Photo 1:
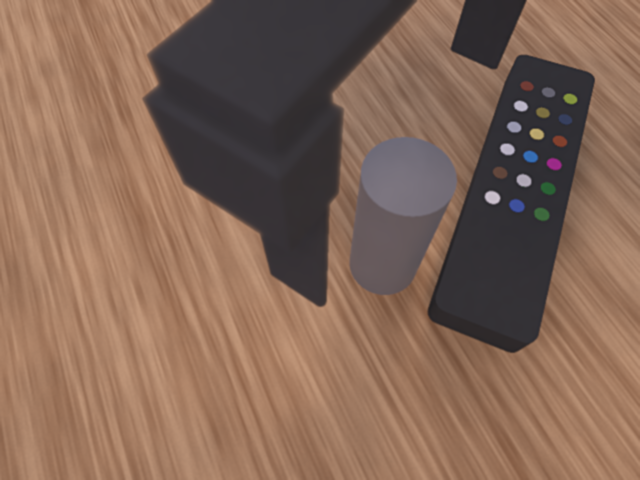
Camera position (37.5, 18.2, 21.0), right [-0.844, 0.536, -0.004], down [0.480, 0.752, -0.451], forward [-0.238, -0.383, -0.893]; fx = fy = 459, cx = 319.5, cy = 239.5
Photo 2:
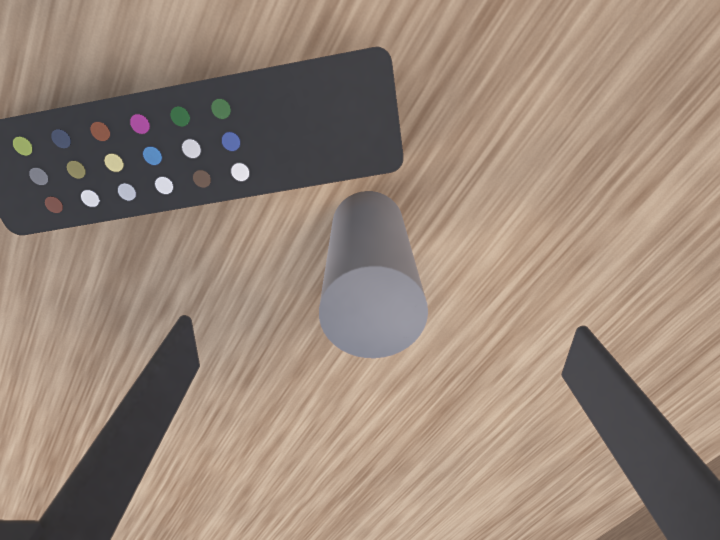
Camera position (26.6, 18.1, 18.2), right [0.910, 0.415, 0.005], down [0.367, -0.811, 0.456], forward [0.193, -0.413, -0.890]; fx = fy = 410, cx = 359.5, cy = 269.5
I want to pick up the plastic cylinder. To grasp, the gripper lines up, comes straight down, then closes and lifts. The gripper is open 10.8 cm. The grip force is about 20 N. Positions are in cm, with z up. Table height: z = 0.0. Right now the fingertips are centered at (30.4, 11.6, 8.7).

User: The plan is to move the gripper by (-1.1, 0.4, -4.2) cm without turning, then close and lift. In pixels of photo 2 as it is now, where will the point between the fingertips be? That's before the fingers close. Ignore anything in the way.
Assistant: (355, 260)

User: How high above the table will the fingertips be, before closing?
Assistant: 4.5 cm

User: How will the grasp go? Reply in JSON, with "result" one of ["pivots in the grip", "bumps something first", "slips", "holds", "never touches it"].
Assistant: {"result": "holds"}
